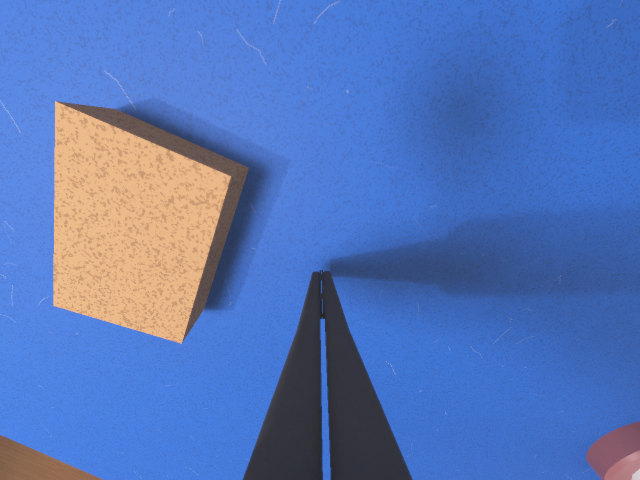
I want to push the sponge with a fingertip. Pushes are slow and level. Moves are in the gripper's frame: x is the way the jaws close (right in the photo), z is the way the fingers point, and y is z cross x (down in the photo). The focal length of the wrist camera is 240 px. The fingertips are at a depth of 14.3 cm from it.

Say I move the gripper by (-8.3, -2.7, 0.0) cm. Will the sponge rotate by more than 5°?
No.

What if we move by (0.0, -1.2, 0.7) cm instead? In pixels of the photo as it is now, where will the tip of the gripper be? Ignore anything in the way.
(320, 255)
